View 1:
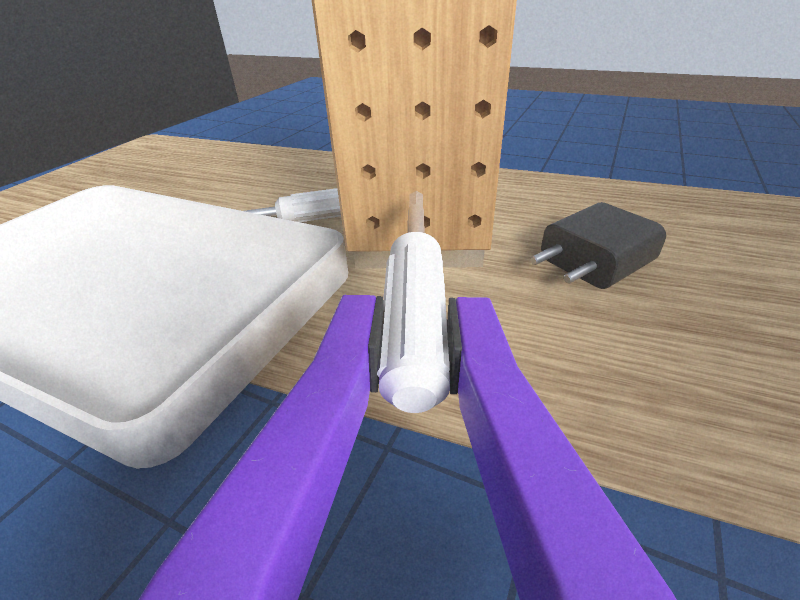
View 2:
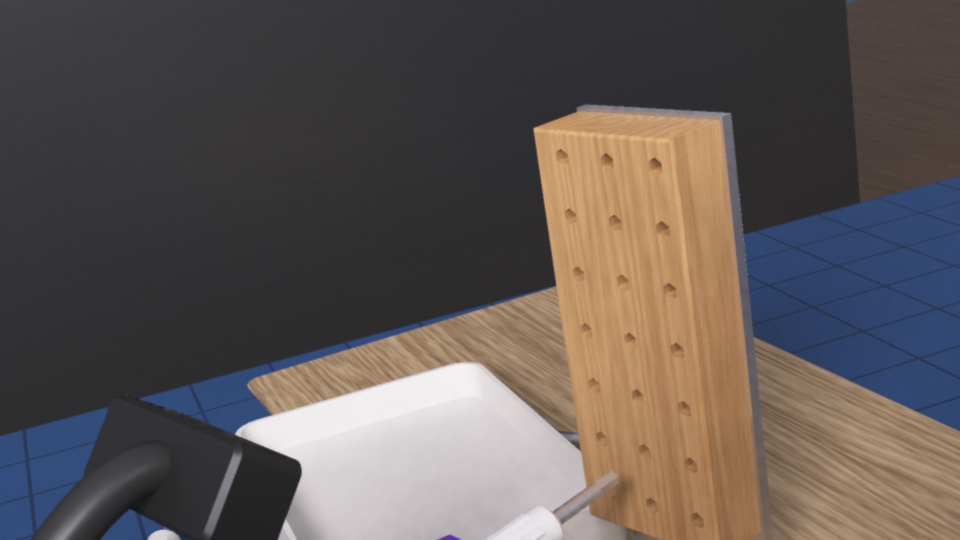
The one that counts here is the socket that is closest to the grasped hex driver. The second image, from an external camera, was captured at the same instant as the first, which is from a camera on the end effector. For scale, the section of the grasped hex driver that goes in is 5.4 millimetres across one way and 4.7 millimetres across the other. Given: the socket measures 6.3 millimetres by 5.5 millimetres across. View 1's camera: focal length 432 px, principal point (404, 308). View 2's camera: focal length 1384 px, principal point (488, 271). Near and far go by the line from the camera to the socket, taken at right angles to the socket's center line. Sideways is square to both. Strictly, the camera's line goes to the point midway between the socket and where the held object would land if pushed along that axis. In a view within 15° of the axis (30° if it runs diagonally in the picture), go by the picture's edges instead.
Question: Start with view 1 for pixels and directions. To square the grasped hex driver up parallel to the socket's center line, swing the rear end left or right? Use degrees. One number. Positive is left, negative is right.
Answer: 0

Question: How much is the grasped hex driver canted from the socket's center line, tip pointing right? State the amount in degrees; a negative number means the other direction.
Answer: 0

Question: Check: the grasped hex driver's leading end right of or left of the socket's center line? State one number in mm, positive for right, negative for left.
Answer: -2.5

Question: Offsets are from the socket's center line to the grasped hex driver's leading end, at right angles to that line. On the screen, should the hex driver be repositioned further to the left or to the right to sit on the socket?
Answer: It should be repositioned further to the right.

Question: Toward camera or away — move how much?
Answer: 4.1 mm toward the camera.

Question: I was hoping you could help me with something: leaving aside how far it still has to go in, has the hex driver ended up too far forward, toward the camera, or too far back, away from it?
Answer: back

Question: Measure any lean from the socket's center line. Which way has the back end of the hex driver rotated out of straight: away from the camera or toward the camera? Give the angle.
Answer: Away from the camera, 3°

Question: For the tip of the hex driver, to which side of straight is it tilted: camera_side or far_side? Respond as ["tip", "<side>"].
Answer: ["tip", "camera_side"]

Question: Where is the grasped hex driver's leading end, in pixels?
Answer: (416, 197)

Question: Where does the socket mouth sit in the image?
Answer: (423, 171)

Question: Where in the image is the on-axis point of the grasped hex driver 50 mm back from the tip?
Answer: (415, 285)

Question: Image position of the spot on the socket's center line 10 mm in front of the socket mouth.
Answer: (423, 181)

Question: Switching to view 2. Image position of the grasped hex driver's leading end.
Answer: (614, 477)

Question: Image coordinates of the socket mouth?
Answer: (644, 452)

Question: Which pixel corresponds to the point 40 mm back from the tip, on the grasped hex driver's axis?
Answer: (535, 533)

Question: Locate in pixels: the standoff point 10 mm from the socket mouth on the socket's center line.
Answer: (626, 463)

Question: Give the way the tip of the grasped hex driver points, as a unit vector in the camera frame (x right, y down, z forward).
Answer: [0.71, -0.38, 0.60]

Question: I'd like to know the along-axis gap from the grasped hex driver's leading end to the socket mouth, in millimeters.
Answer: 14.2 mm

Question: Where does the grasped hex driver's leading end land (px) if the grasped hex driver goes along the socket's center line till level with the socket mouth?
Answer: (640, 460)

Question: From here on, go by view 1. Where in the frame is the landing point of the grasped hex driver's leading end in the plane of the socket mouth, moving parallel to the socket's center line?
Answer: (416, 181)

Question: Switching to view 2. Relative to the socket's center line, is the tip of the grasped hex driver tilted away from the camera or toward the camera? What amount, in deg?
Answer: toward, 2°

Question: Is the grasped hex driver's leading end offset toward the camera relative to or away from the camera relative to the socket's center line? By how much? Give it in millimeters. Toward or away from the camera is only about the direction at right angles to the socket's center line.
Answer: away, 4.4 mm

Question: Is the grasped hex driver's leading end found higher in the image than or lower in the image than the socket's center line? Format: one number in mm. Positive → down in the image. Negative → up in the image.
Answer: 1.8

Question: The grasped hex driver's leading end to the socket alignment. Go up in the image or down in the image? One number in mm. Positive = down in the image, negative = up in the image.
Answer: -1.8
